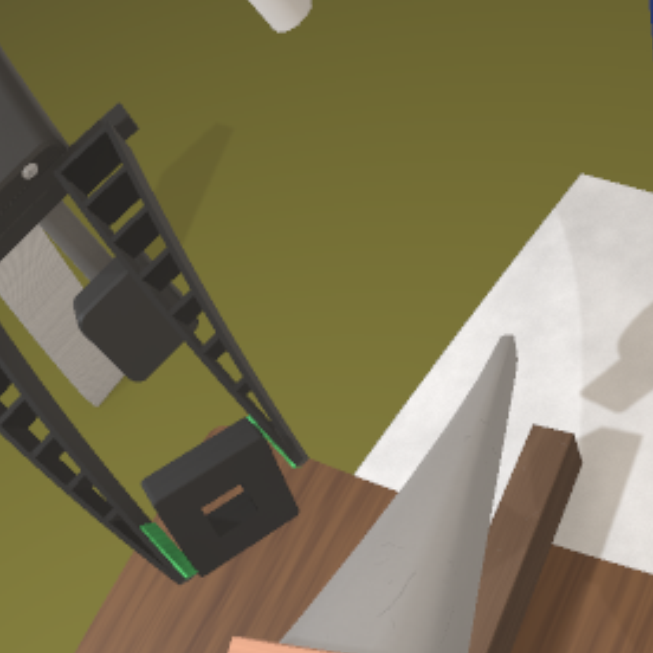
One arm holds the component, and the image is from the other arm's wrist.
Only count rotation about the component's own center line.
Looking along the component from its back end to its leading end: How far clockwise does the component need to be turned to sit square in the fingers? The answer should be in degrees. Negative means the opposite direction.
18
